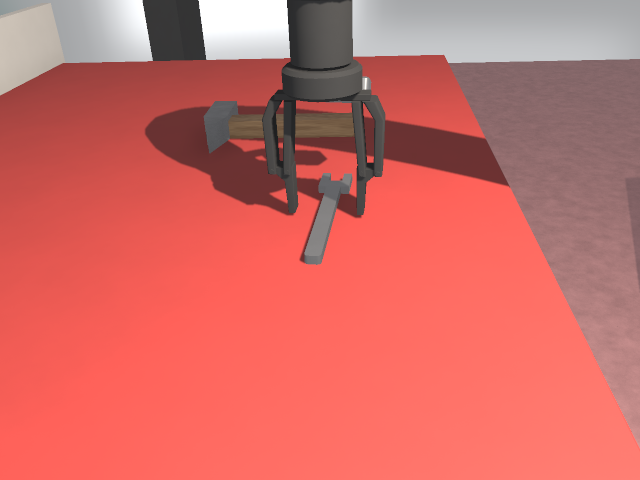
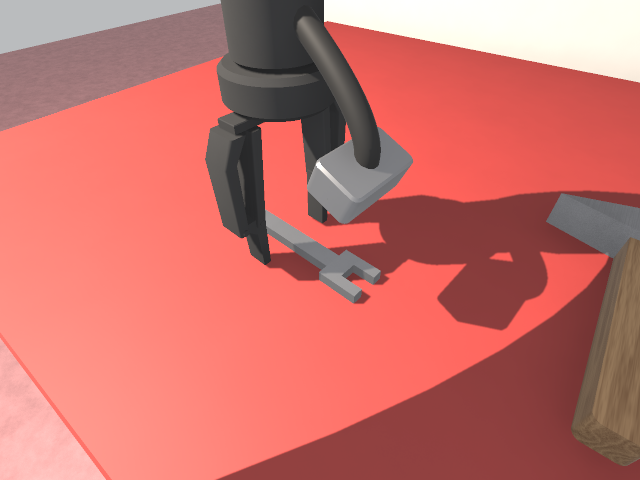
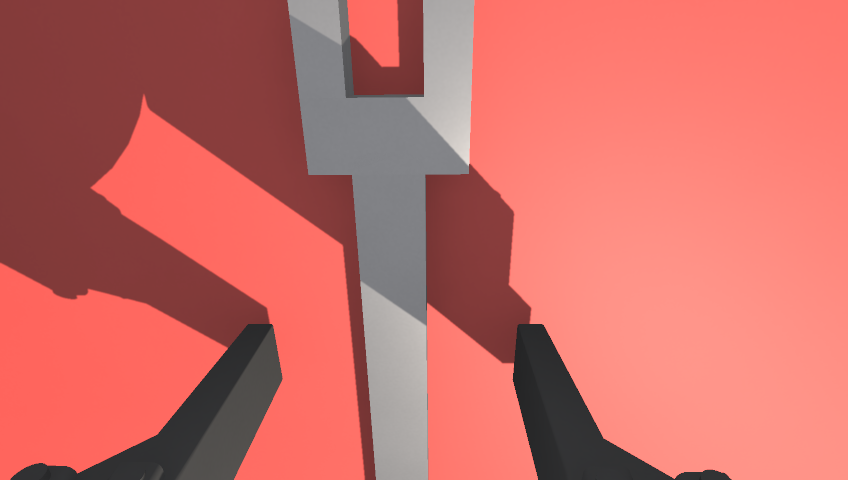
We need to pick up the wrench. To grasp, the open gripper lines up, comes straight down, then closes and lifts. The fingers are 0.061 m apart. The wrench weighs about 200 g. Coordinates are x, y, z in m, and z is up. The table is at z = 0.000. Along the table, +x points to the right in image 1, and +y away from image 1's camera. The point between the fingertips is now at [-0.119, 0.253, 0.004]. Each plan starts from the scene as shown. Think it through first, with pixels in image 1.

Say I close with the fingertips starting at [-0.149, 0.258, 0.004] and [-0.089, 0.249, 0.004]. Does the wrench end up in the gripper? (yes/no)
Open fingertips: [296, 208] and [357, 210]
Their height above the table: 0.004 m
Way in: clear.
The fingers overlap it by 0.004 m from their tips.
Width at the pads: 0.014 m
Once gripped, the pads press on it head-on.
Weight: about 200 g
Center of mass: [327, 209], 0.001 m horizontally from the middle of where it's gripped
The pads can hold that.
Answer: yes

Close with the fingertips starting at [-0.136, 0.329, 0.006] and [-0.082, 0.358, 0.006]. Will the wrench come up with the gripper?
Open fingertips: [310, 178] and [357, 166]
Their height above the table: 0.006 m
Way in: clear.
The fingers overlap it by 0.003 m from their tips.
They only catch its edge, so the first finger pushes it aside.
Answer: No.

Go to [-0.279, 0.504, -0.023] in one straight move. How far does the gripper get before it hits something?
Path of the gripper's tip: [327, 209] to [211, 150]
Height above the table: 0.004 m to -0.023 m
After 0.034 m, a finger hits the wrench at [339, 191].
Answer: About 0.034 m

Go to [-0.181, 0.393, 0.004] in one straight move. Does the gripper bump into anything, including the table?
Path of the gripper's tip: [327, 209] to [274, 159]
Height above the table: 0.004 m to 0.004 m
After 0.042 m, a finger hits the wrench at [340, 187].
Answer: Yes

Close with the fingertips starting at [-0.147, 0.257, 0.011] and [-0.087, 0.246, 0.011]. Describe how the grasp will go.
Open fingertips: [299, 203] and [359, 206]
Their height above the table: 0.011 m
Way in: clear.
Between the pads: nothing. They close 0.002 m short of it.
Answer: The fingers miss it, and close on air.
